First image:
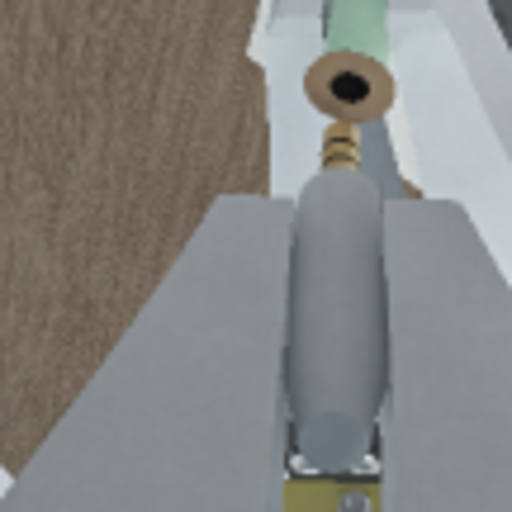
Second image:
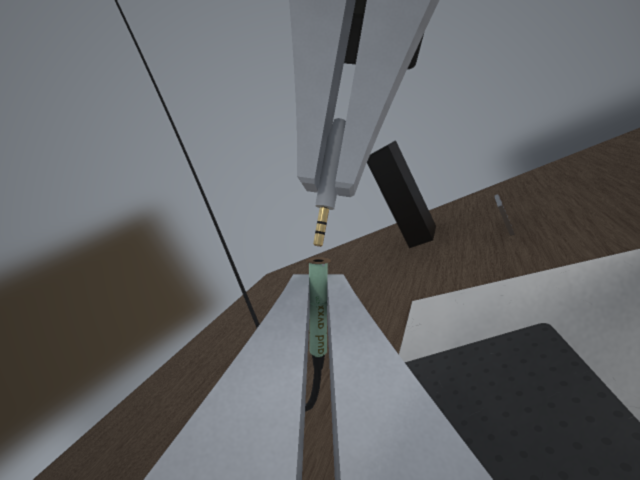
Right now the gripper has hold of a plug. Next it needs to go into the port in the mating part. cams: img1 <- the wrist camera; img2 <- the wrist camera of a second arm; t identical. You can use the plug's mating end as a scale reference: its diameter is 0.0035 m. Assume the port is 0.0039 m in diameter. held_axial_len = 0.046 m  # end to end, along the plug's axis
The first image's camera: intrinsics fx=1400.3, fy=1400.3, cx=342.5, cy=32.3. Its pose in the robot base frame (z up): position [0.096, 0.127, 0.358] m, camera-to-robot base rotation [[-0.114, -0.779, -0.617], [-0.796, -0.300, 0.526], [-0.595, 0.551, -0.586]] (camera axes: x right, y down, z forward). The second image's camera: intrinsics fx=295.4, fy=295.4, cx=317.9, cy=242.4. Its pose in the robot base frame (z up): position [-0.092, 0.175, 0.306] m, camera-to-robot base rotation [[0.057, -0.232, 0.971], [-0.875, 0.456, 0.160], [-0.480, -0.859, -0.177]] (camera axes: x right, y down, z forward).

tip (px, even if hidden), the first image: [341, 135]
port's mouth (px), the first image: [349, 87]
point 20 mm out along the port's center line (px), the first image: [317, 239]
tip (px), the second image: [317, 246]
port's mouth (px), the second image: [318, 260]
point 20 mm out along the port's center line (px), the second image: [318, 204]
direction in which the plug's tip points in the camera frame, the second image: [-0.18, 0.98, -0.08]
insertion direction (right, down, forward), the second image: [0.00, 0.98, 0.21]
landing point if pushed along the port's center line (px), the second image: [317, 261]
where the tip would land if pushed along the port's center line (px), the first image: [349, 96]

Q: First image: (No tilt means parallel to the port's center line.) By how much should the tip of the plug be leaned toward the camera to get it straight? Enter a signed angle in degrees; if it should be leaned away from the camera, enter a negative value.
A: 19°

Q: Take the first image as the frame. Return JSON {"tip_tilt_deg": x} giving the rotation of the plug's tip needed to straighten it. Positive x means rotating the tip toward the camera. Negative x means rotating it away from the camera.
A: {"tip_tilt_deg": 19}

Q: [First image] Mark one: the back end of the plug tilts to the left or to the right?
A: right

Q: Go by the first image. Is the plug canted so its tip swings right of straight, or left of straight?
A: Left

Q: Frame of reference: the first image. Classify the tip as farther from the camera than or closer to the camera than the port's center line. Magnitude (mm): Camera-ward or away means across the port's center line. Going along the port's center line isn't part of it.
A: farther, 1.1 mm

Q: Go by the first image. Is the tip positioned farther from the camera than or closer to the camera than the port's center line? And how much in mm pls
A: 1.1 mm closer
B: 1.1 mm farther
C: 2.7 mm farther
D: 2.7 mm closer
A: B

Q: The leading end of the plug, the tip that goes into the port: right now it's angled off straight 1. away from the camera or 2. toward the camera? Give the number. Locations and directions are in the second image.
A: 2

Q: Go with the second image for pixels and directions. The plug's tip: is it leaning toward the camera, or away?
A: toward
